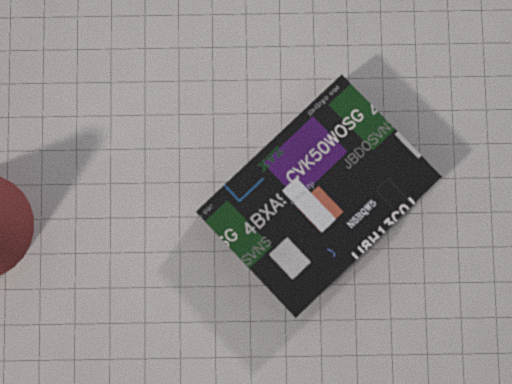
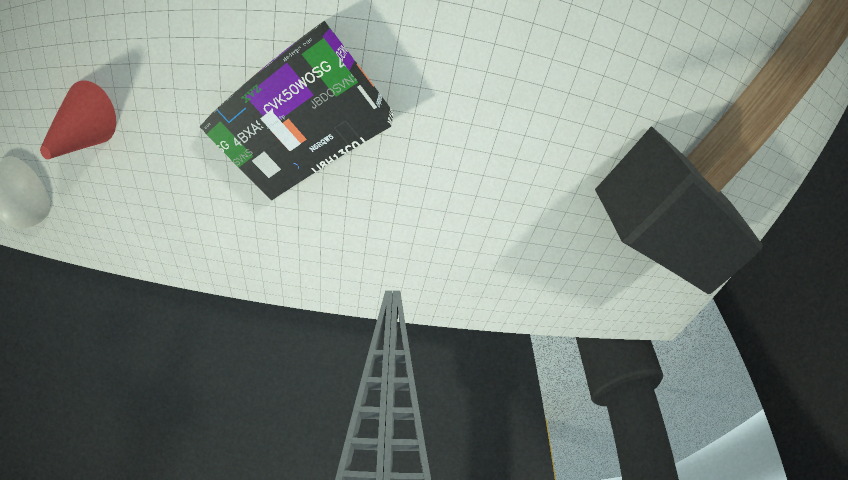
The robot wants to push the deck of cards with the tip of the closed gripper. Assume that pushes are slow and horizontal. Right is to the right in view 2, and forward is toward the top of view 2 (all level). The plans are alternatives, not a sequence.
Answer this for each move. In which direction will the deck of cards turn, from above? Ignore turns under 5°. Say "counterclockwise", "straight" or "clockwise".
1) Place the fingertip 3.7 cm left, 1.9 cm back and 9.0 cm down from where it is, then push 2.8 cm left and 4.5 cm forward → clockwise
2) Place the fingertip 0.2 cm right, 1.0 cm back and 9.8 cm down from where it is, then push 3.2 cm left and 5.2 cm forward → counterclockwise
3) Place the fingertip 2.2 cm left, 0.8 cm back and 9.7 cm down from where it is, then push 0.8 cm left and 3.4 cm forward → counterclockwise
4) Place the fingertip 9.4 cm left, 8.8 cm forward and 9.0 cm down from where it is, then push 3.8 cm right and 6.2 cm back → straight
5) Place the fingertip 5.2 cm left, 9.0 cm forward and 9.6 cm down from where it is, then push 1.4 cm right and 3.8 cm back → clockwise
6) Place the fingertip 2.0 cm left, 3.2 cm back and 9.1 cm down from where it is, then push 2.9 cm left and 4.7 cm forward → straight
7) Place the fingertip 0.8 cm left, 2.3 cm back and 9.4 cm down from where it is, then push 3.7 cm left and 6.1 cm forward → counterclockwise
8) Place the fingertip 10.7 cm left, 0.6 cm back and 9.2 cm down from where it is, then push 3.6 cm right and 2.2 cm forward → straight
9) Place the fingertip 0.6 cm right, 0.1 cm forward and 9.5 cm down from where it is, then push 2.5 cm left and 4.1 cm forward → counterclockwise
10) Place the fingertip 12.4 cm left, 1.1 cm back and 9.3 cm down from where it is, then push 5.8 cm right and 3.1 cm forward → straight
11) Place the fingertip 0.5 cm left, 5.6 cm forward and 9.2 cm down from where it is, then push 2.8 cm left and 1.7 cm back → straight
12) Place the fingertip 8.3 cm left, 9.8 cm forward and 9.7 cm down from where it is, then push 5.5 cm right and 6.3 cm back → clockwise
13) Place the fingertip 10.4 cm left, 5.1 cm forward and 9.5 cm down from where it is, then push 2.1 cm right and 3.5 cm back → counterclockwise
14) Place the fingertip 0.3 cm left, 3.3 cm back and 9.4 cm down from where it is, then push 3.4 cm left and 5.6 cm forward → counterclockwise
